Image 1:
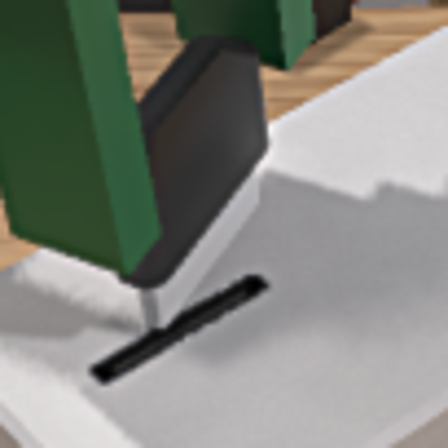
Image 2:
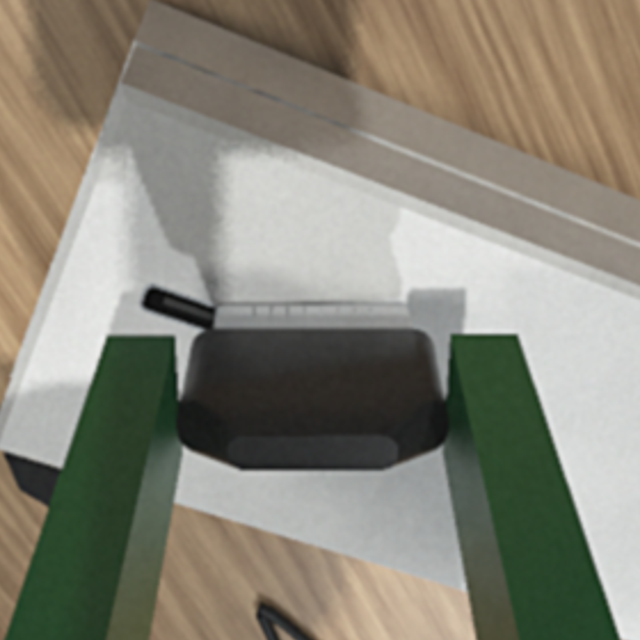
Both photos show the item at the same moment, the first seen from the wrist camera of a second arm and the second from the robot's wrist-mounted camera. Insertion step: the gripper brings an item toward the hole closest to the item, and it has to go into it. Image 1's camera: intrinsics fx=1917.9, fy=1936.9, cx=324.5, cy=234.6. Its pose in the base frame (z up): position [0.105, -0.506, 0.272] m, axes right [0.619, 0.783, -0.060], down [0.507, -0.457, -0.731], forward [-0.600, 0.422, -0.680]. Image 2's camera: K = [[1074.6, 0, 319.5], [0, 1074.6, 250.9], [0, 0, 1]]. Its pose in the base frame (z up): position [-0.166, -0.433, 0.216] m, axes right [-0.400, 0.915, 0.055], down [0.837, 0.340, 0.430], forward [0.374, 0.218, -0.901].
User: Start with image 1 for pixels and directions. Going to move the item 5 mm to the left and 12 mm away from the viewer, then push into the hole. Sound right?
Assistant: No. That move goes the wrong way. Tilt the item's back end 3° away from the viewer, pivoting on its leading end. Twist it 23° clockwise, as seen from its back end. Shift the item 5 mm to the left and 12 mm toward the viewer. Then guide it straight in.
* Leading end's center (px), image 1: [203, 259]
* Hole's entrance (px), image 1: [180, 327]
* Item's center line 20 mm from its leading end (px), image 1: [188, 169]
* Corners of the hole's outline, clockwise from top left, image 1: [87, 369], [253, 271], [270, 286], [103, 386]
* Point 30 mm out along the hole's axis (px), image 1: [158, 183]
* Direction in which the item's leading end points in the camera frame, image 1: [0.07, 0.70, 0.71]
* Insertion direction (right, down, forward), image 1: [0.06, 0.73, 0.68]
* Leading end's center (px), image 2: [312, 315]
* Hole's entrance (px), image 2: [235, 327]
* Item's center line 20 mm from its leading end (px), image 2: [312, 382]
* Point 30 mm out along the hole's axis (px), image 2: [232, 431]
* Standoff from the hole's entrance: 2 mm
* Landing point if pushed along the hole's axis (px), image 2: [312, 309]
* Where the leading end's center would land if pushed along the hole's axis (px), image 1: [205, 269]
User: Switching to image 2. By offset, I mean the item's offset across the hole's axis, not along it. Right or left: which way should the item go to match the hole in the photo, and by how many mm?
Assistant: Left, 13 mm
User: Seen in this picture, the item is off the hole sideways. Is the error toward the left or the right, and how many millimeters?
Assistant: Toward the right, 13 mm
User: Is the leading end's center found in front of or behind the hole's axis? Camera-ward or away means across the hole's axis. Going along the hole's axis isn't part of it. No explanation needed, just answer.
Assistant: In front
